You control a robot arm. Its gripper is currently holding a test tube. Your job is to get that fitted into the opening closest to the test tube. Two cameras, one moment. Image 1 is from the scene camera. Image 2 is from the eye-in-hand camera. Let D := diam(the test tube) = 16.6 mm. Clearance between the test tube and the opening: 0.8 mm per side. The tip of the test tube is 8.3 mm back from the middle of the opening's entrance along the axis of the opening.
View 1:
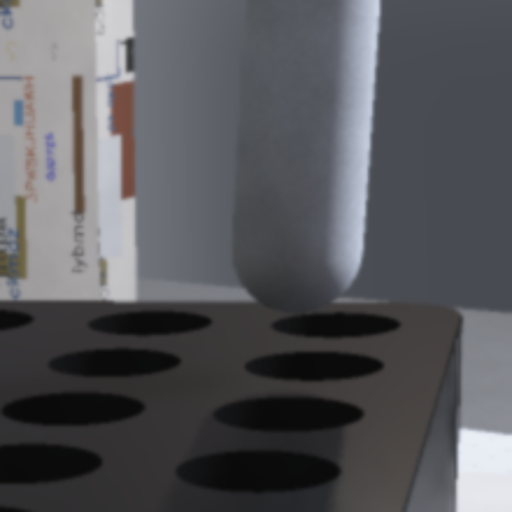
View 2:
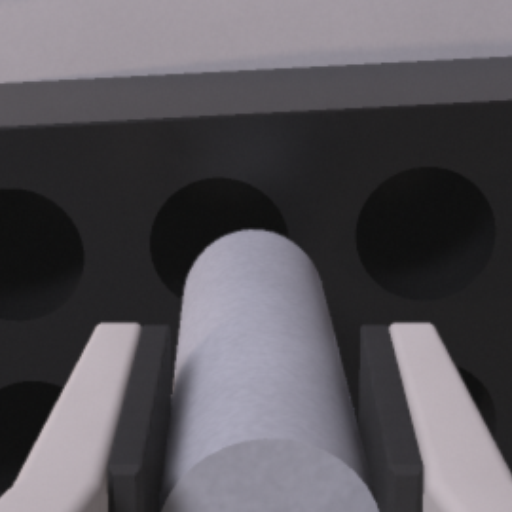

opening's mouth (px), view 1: (313, 365)
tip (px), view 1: (293, 310)
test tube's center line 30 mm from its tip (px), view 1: (306, 79)
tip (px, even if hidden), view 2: (252, 280)
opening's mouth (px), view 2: (219, 245)
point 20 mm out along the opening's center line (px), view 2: (213, 296)
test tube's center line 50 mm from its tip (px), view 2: (262, 437)
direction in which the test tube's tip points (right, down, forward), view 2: [-0.03, -0.23, 0.97]
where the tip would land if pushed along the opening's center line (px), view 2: (252, 260)
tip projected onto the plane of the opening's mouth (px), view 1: (292, 372)

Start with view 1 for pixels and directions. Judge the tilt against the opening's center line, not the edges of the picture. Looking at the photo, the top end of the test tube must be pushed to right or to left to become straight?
left

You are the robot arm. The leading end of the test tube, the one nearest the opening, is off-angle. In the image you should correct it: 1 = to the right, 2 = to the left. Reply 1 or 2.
1

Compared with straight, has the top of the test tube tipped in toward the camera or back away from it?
It has tipped 2 degrees in toward the camera.

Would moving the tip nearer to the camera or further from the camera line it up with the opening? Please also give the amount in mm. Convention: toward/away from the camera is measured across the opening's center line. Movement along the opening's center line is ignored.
further, 3.9 mm

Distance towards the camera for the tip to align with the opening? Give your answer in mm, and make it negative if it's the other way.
-3.9

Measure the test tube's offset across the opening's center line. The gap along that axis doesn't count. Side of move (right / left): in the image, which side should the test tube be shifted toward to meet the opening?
Right

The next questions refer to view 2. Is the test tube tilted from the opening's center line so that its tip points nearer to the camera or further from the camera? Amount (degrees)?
further, 3°

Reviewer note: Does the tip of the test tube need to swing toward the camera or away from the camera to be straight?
The tip needs to swing 3° toward the camera.
